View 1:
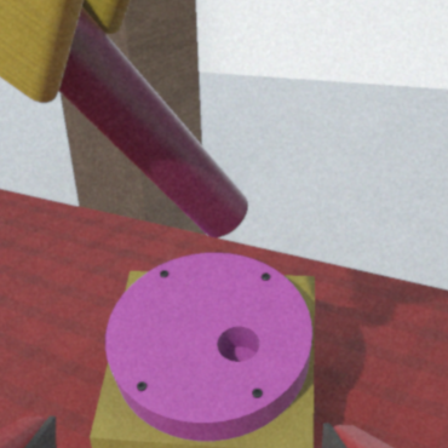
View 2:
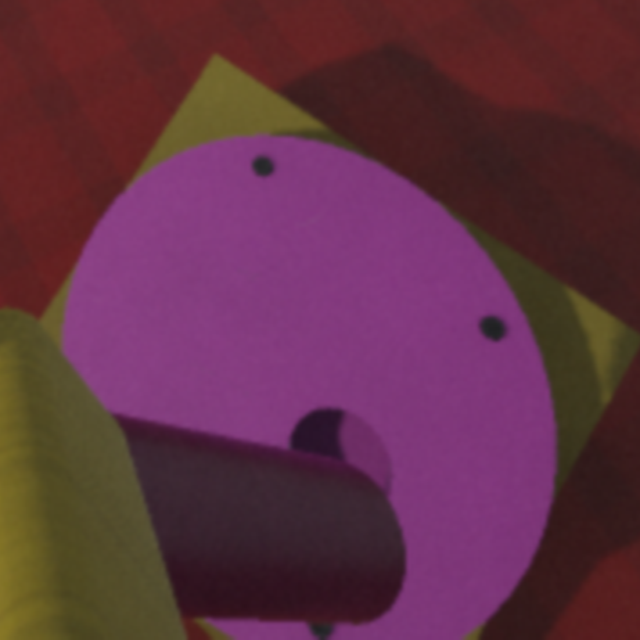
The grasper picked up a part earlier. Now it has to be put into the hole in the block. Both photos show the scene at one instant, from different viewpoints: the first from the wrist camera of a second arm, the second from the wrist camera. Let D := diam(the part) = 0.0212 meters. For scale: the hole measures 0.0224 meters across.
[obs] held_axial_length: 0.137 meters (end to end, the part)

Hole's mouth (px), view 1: (238, 343)
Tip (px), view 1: (224, 214)
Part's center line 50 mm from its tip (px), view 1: (146, 131)
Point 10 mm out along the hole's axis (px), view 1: (237, 332)
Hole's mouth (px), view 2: (339, 463)
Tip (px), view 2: (338, 538)
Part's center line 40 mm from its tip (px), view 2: (192, 519)
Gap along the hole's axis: 91.4 mm
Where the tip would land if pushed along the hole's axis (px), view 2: (332, 458)
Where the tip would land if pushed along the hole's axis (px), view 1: (235, 343)
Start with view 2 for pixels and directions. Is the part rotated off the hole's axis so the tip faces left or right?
Right
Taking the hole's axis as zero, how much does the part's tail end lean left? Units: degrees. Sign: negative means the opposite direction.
27
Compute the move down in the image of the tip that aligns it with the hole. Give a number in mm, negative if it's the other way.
1.0
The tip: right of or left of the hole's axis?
Left
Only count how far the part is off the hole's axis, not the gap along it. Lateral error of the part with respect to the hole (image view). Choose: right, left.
Left
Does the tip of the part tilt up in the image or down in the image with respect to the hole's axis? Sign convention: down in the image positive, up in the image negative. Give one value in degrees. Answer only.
10
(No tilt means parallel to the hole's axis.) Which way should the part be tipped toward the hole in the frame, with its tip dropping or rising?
rising
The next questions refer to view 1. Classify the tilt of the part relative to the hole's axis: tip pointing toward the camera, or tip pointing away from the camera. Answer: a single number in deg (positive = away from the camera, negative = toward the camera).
5
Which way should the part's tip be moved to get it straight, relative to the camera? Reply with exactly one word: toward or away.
toward
